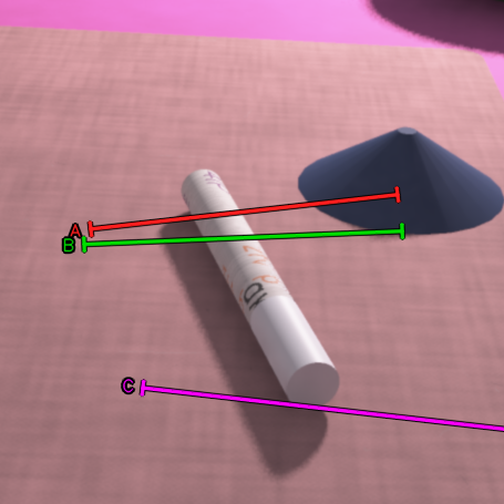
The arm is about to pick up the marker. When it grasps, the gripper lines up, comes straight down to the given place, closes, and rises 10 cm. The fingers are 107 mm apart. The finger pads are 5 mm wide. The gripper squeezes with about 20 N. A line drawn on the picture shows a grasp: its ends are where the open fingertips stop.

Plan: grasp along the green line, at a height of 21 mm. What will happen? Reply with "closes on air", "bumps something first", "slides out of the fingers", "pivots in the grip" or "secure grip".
closes on air
